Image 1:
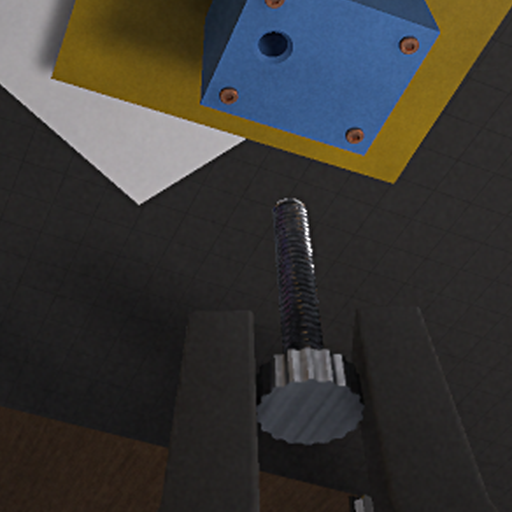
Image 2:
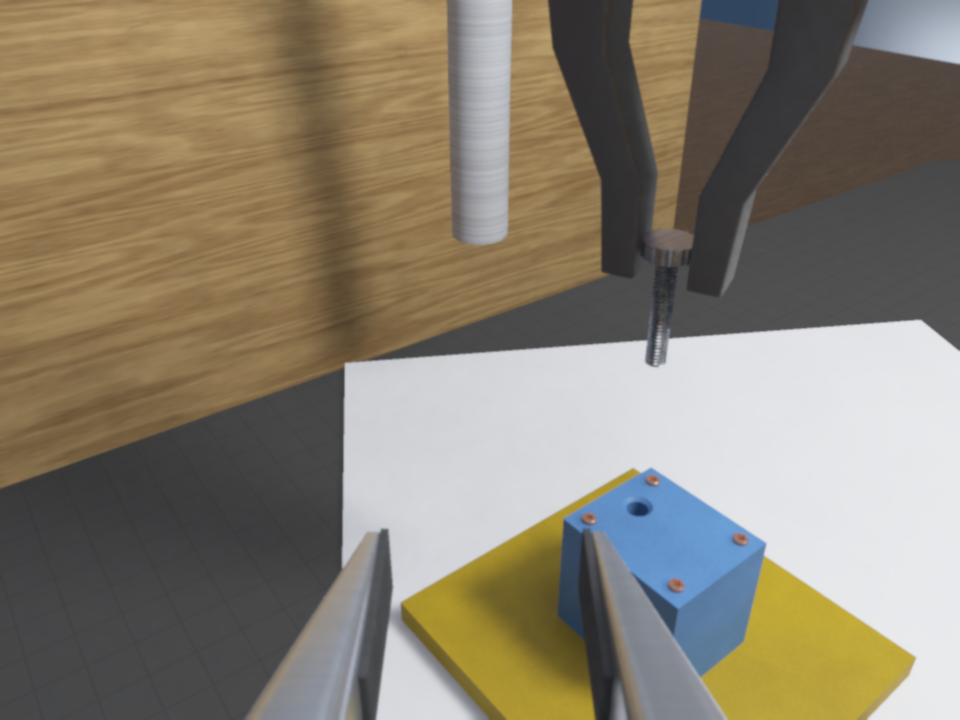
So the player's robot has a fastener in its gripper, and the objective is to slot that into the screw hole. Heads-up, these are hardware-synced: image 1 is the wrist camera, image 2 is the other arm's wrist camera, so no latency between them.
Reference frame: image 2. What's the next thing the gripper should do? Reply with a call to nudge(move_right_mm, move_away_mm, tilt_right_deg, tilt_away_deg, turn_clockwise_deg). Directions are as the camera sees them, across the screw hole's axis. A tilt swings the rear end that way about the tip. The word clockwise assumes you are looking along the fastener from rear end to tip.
nudge(0.0, 0.5, 0, 0, 0)
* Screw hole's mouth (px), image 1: [273, 47]
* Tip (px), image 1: [289, 210]
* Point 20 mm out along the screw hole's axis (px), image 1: [278, 96]
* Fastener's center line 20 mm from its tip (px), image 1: [299, 305]
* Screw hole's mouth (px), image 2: [637, 506]
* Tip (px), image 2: [655, 362]
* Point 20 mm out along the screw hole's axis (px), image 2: [643, 455]
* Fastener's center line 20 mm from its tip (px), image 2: [662, 298]
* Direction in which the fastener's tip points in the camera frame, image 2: [0.00, 0.86, 0.52]
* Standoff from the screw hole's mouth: 0.0532 m
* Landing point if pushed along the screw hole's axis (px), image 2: [637, 507]
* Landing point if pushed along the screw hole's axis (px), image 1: [273, 49]
